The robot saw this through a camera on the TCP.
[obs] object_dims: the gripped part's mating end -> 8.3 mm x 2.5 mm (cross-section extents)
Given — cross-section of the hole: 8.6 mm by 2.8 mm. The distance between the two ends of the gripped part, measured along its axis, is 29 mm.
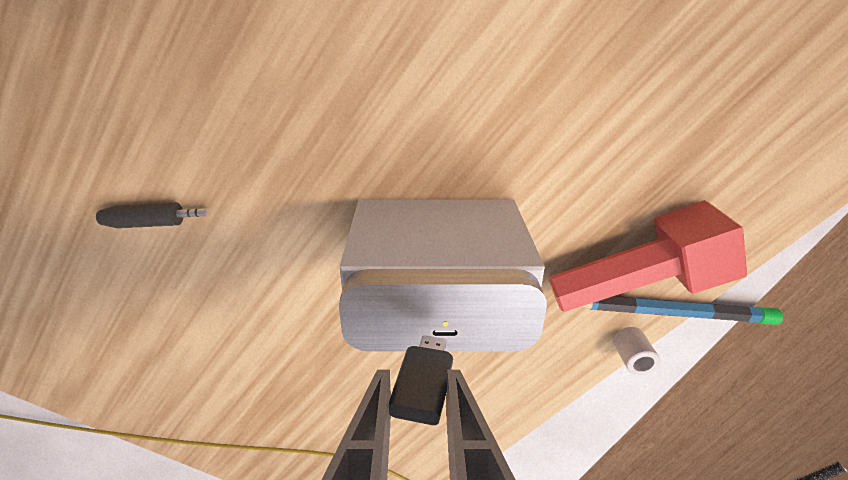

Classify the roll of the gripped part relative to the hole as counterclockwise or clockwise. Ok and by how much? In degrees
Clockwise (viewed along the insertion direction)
0°
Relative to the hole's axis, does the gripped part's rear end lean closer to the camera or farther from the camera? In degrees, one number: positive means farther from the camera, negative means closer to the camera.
1
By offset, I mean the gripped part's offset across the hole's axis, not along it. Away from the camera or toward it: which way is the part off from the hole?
toward
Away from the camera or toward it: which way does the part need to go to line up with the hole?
away
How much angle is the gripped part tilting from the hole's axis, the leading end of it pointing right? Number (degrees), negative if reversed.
13
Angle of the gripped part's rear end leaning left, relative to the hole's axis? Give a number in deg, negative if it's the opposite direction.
13
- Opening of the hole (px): (445, 332)
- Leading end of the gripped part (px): (434, 339)
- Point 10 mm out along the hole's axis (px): (446, 353)
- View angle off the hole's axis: 42°
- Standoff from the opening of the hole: 7.7 mm
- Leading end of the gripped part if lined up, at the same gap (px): (446, 348)
